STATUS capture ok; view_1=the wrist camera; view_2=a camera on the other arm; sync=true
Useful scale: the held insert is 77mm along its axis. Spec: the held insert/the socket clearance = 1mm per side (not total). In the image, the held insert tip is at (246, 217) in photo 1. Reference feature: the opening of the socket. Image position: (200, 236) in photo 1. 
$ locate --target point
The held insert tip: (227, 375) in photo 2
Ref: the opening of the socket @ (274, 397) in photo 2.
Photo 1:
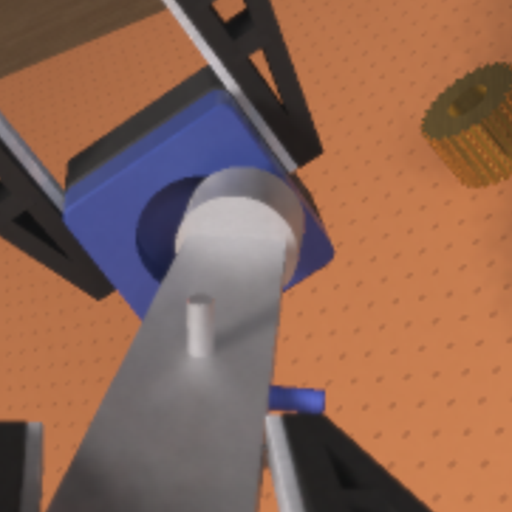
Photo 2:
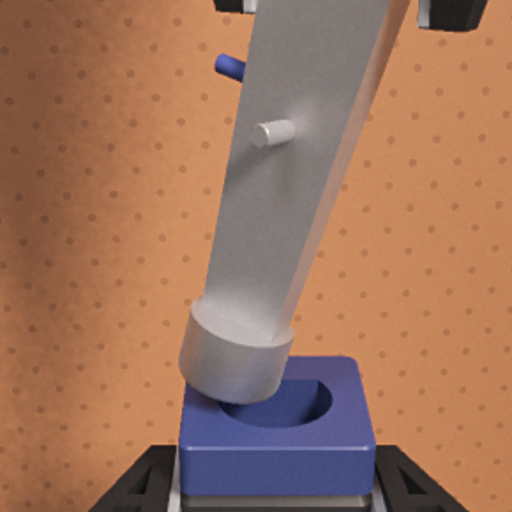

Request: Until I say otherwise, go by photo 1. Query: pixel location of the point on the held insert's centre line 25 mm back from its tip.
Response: (219, 308)
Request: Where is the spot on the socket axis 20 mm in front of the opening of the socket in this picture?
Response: (210, 293)
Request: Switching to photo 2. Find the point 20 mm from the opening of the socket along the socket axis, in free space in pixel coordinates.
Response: (276, 277)
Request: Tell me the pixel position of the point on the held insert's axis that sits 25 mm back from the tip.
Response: (268, 226)
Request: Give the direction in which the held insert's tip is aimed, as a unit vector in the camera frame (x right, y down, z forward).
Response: [-0.24, 0.86, 0.45]
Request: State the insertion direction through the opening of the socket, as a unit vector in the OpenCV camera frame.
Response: [0.00, 0.90, 0.43]
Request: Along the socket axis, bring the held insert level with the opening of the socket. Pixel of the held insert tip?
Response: (228, 397)
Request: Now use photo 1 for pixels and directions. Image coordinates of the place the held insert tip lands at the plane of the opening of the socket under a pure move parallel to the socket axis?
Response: (243, 208)
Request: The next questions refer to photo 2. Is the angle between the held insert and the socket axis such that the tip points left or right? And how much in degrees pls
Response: 14° left
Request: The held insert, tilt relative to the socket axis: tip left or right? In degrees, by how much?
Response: 14° left
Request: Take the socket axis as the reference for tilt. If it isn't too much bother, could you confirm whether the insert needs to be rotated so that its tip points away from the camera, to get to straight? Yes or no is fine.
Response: No
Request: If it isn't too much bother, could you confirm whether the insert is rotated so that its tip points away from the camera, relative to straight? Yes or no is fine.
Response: Yes
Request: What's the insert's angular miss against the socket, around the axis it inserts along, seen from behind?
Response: 34 degrees clockwise
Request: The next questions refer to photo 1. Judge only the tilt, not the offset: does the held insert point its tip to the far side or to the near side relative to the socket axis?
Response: near side
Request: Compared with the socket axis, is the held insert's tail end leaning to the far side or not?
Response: yes
